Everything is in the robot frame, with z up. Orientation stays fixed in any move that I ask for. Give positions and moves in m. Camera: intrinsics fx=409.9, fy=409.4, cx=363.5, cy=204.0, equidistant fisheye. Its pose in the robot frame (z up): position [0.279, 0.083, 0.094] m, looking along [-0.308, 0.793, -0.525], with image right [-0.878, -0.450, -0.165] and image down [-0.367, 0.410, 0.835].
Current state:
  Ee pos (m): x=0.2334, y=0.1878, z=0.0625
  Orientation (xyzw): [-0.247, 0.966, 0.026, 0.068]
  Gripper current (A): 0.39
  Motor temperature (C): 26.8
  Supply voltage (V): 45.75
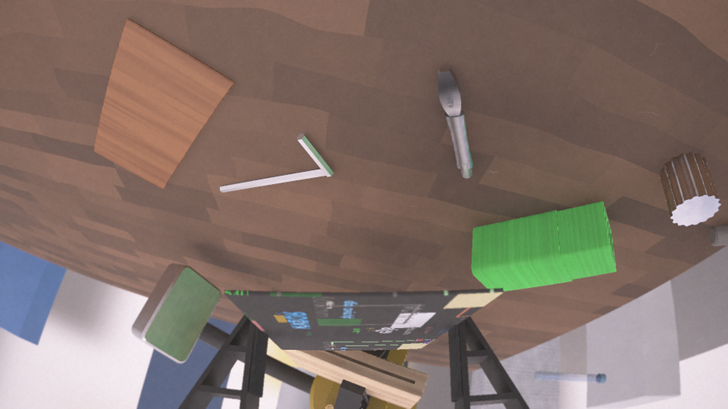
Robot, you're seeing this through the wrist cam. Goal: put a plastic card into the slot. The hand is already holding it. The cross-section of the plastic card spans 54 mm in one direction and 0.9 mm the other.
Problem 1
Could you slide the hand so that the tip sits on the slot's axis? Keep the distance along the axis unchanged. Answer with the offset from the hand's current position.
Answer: x=0.0004, y=0.0002, z=0.0029
